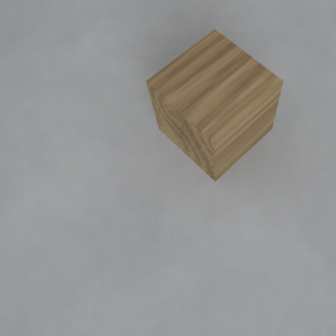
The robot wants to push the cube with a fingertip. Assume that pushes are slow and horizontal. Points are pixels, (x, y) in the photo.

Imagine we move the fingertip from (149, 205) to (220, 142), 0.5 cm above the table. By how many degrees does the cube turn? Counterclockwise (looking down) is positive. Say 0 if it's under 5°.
19
